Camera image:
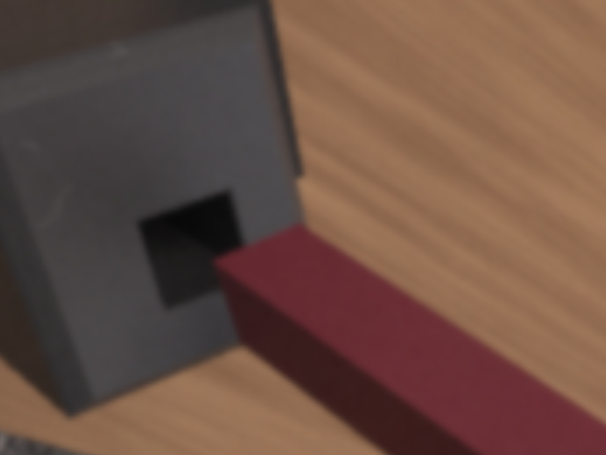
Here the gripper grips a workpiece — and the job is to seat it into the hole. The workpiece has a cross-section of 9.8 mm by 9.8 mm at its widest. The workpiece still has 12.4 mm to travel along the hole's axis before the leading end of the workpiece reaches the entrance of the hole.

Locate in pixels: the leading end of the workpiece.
(269,283)
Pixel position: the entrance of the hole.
(198,251)
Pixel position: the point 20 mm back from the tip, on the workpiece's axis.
(385,366)
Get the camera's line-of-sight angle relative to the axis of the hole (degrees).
33
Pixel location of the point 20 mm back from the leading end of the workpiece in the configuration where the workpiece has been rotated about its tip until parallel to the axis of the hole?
(383,357)
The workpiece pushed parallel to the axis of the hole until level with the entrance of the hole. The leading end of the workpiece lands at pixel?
(207,243)
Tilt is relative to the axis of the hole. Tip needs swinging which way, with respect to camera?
Away from the camera.
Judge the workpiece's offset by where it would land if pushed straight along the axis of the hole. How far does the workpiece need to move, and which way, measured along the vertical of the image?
1 mm toward the bottom
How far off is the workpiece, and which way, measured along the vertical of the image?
1 mm toward the top
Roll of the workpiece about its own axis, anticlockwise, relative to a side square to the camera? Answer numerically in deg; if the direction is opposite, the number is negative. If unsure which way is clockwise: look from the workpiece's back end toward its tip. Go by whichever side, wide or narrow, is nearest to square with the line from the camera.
-33
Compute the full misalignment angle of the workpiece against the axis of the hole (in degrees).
3
